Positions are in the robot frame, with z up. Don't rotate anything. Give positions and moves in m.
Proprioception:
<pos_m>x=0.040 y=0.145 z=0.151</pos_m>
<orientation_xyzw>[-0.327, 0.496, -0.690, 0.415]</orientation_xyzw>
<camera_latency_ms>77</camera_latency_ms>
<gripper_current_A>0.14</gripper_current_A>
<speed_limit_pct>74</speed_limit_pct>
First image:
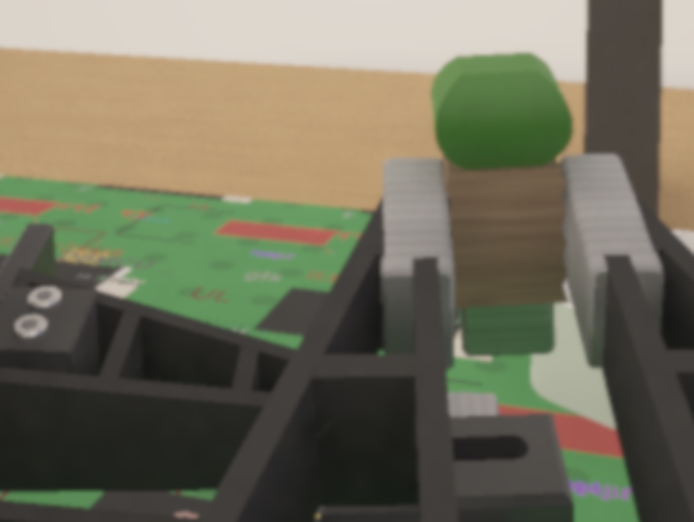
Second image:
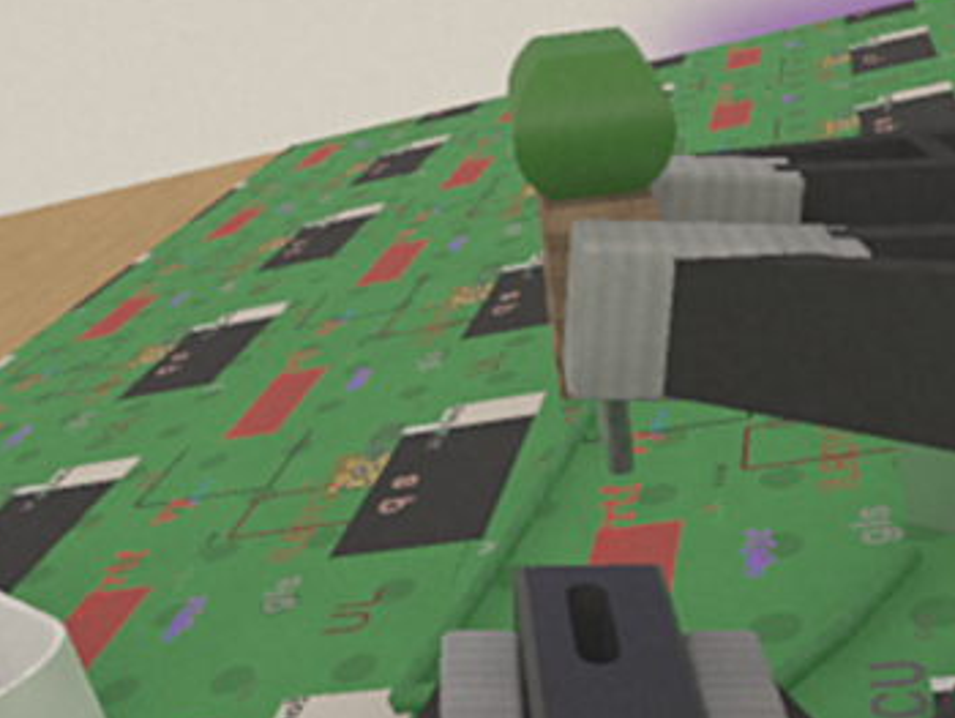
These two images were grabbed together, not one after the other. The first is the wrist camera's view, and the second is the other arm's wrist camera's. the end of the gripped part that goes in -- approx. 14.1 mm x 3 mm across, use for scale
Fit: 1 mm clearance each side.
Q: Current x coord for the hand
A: 0.040 m
